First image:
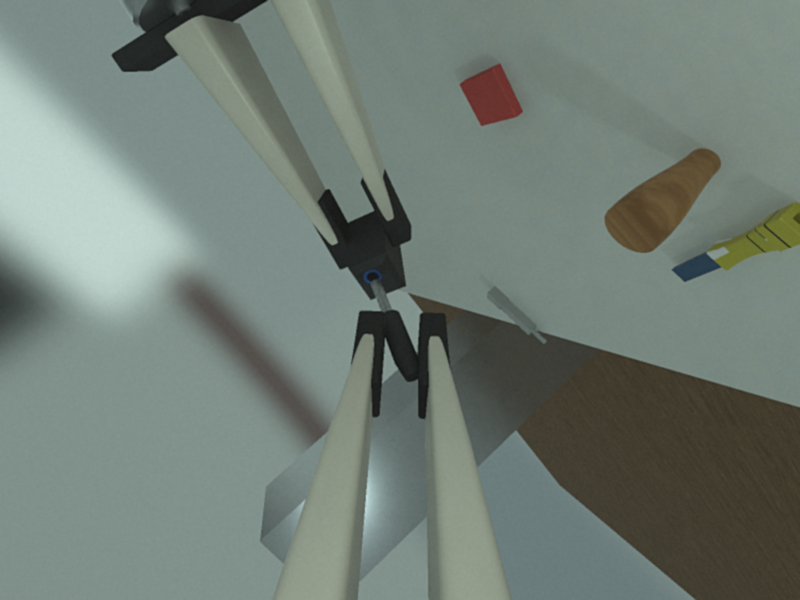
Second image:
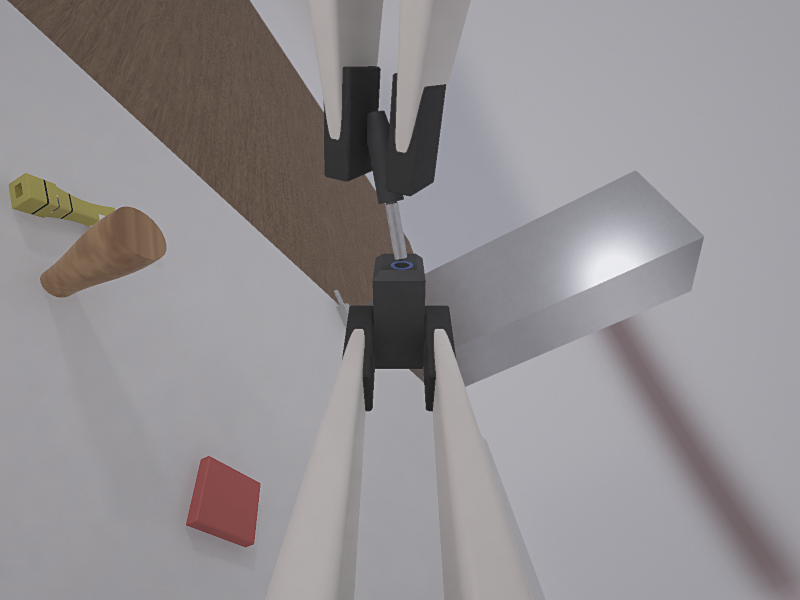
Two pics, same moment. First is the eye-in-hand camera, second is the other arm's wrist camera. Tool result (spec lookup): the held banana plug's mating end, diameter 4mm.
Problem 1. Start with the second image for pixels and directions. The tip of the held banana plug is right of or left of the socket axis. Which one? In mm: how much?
0.2 mm left

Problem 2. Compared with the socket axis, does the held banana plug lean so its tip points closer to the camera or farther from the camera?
closer

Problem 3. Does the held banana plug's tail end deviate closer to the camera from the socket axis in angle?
no

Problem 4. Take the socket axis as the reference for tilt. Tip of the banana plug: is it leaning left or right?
Right.

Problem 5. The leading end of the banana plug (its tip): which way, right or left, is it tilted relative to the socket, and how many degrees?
Right, 10°

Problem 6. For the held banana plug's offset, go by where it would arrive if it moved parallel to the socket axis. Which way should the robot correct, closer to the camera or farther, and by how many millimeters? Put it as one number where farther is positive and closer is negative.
-1.9 mm
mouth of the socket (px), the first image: (372, 276)
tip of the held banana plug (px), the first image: (375, 281)
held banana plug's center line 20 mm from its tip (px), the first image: (391, 321)
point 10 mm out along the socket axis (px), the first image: (373, 294)
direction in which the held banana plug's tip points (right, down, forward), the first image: [-0.31, -0.70, 0.64]
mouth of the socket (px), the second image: (401, 265)
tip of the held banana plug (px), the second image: (401, 259)
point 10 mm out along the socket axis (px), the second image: (401, 234)
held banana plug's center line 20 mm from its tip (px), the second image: (390, 194)
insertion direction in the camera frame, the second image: [0.00, 0.90, 0.44]
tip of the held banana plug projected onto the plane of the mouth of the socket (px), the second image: (401, 262)
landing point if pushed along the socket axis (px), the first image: (375, 280)
